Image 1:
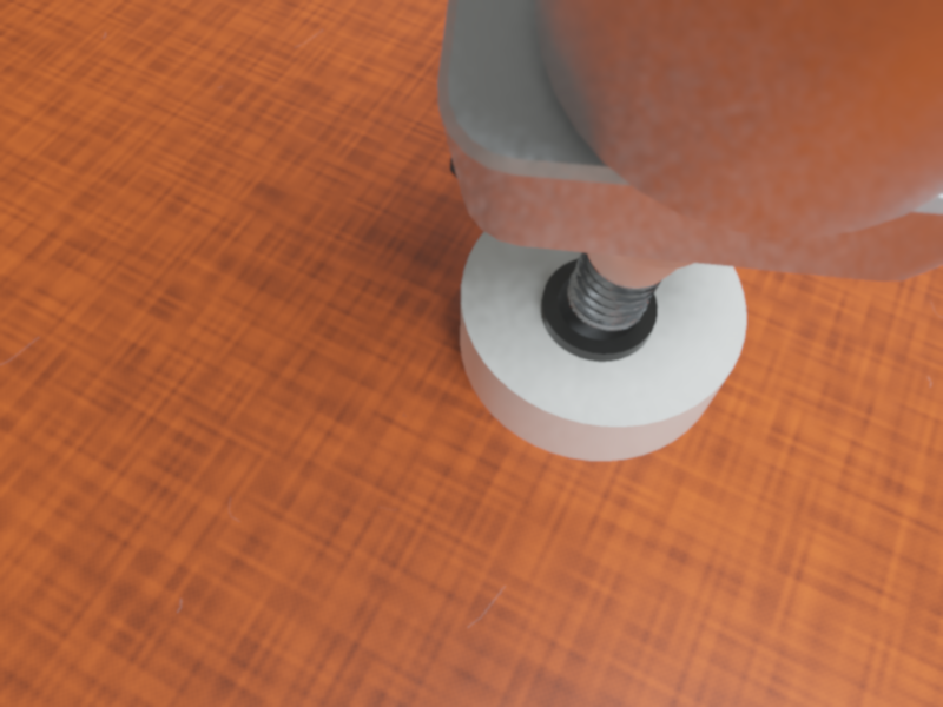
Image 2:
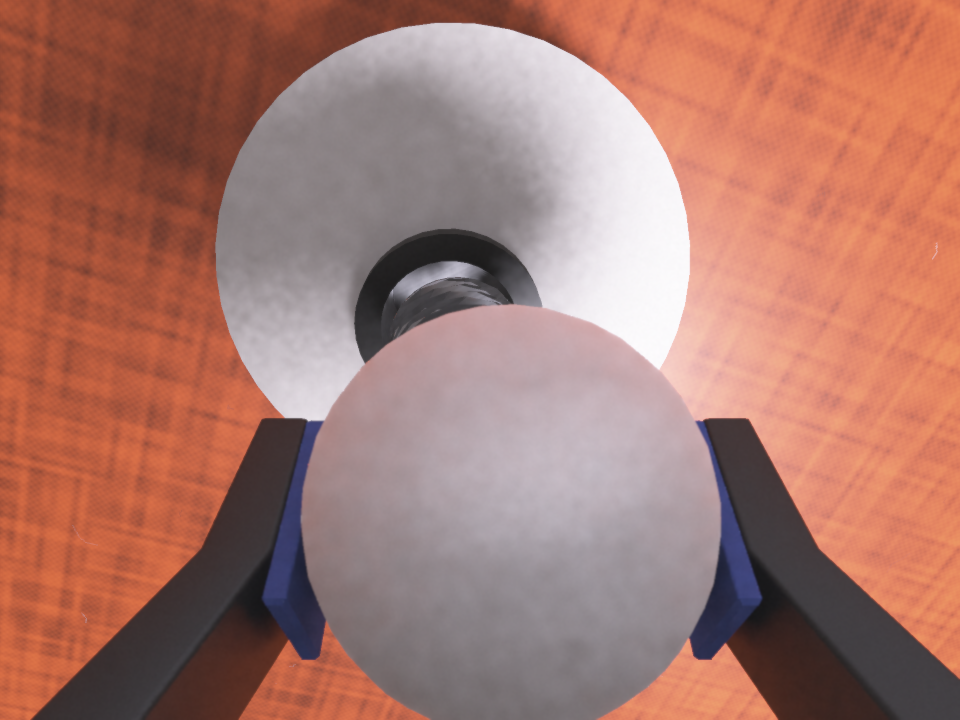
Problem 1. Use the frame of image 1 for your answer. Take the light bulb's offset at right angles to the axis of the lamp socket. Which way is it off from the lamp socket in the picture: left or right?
Right
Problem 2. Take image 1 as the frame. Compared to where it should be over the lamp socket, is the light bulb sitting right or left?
right
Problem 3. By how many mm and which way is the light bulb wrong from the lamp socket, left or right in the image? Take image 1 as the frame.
1.0 mm right
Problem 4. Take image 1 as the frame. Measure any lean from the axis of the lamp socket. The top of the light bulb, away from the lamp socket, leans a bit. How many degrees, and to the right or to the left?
6° to the right
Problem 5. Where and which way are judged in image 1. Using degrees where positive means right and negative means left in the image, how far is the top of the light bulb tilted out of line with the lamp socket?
6°
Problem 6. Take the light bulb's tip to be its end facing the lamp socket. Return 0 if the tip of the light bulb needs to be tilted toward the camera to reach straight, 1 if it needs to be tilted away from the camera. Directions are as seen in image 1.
1
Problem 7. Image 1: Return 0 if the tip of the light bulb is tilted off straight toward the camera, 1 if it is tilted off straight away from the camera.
0
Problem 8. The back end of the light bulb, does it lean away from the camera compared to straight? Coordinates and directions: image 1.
Yes
